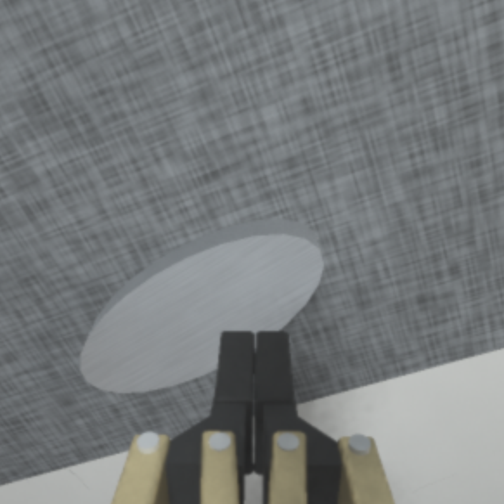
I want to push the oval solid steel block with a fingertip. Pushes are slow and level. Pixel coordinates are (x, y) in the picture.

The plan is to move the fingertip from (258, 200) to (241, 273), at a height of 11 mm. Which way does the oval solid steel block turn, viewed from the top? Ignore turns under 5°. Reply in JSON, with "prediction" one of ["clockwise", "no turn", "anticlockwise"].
{"prediction": "clockwise"}
